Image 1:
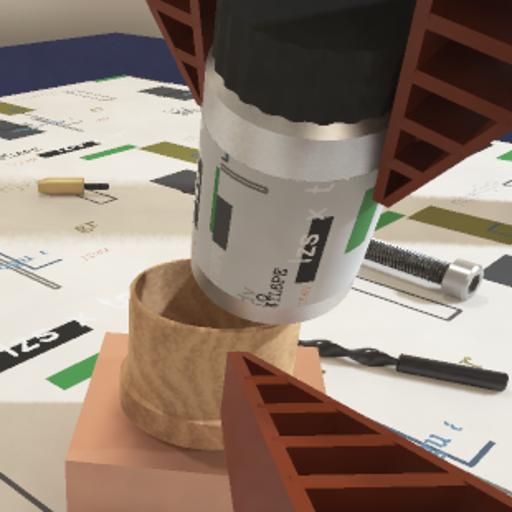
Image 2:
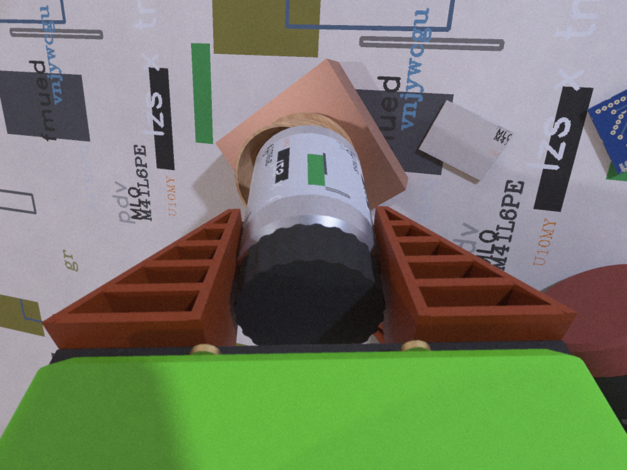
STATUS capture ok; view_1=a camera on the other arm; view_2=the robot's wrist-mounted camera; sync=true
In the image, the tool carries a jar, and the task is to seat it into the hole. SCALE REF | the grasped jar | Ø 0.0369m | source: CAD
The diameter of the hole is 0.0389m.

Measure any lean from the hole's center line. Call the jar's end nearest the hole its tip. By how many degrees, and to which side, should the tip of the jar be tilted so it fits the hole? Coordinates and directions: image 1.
2° to the right
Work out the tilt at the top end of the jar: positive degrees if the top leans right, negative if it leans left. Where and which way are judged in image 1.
+2°
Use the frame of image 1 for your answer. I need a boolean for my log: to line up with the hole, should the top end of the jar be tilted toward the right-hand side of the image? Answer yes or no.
no
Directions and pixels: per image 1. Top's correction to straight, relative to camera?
25° away from the camera.
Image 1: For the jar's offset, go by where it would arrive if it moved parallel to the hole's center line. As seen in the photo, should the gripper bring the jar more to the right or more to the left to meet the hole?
It should bring it more to the left.
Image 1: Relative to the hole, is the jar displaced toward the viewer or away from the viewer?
Toward the viewer
